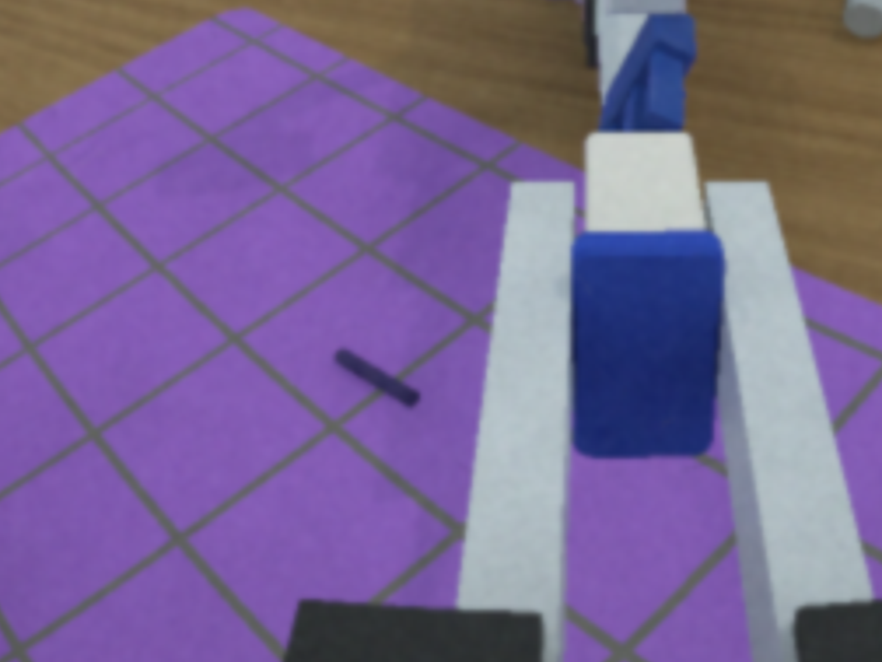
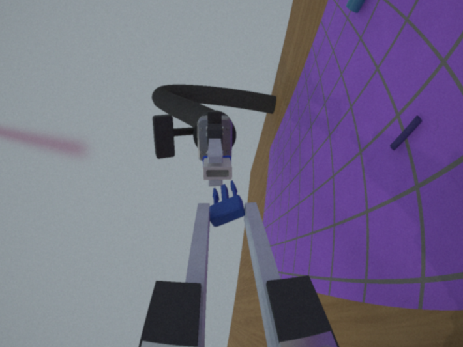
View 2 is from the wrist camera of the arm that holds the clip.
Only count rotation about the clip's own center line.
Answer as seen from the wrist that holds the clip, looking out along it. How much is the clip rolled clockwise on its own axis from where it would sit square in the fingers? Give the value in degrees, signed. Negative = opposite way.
-25
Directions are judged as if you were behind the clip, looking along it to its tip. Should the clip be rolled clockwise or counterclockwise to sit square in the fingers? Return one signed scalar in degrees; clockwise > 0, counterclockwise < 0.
+25
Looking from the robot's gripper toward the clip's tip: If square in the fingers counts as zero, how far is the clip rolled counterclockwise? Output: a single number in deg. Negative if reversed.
+25
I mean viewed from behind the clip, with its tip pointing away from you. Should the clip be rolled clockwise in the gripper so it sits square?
Yes
